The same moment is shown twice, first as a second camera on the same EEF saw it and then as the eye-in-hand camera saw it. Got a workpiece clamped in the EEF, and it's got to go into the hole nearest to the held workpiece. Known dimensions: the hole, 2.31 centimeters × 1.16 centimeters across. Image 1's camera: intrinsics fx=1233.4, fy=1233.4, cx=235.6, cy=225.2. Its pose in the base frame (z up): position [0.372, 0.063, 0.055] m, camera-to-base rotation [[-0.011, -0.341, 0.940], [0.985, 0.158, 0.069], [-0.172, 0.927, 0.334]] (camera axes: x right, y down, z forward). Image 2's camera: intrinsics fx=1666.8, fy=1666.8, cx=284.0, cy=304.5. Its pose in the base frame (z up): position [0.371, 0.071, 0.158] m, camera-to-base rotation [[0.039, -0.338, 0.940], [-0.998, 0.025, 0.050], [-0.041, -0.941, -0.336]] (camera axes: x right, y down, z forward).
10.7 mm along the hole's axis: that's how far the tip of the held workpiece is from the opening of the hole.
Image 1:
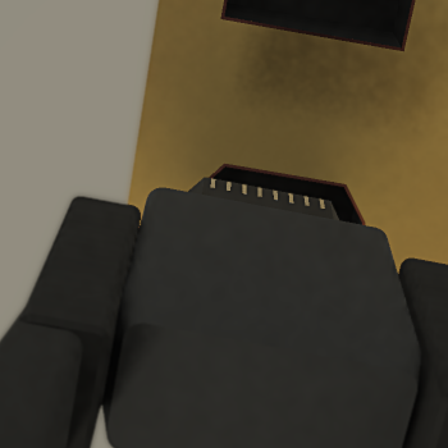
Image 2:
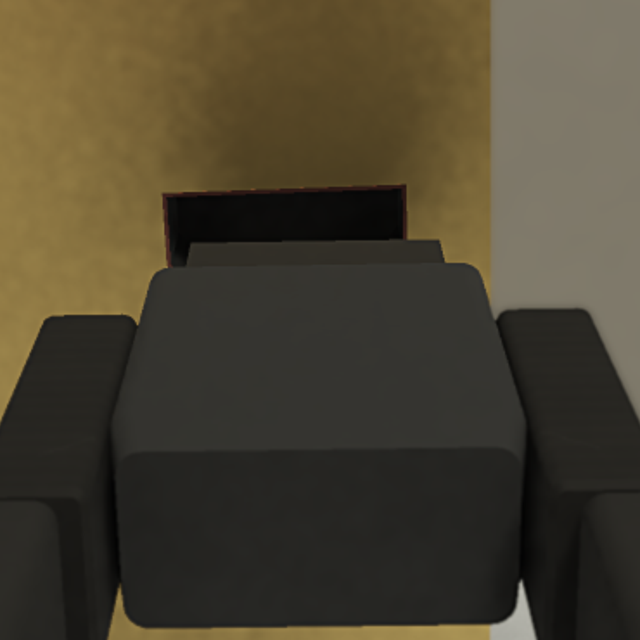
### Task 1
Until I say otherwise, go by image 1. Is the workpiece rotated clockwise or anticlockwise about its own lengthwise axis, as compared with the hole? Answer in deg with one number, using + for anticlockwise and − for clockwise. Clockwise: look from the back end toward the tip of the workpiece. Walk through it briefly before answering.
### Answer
Across its tip, its midline runs from (169, 213) to (346, 246)
Matched to the hole, that would run from (169, 215) to (347, 245)
So it's rolled about 1° clockwise
So: -1
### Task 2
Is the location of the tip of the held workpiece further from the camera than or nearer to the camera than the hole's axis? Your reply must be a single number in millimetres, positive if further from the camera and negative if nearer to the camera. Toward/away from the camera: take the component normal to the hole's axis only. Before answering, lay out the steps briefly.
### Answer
Image 1: tip at (258, 230), hole at (276, 217)
Image 2: tip at (315, 298), hole at (286, 249)
Let g be the gap along the axis, d the offset away from image 1's camera, and s the offset to the right in image 1
s ≈ -2.4 mm
In image 1 it looks 1.5 mm out along the axis: 0.33 g + 0.94 d + 0.02 s = 1.5
In image 2 it looks 4.5 mm out along the axis: 0.31 g - 0.91 d + 0.27 s = 4.5
Solving: g = 10.6 mm, d = -2.1 mm
So: -2.1
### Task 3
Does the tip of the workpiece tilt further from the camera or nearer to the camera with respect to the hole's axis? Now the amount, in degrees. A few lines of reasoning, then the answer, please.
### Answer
Tip at (258, 230)
30 mm back along its center line: (259, 329)
If it were straight, that would be at (259, 329)
The difference has a component of 0.0 px further from the camera
At about 8.86 px/mm, that's 0.0 / 8.86 = 0.0 mm
Its back end leans asin(0.0 / 30) = 0° that way
So: 0°
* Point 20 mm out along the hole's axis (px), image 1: (279, 272)
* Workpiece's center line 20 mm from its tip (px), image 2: (317, 380)
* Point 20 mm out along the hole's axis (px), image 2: (283, 319)
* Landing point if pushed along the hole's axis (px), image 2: (315, 262)
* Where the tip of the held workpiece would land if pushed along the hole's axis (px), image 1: (258, 203)
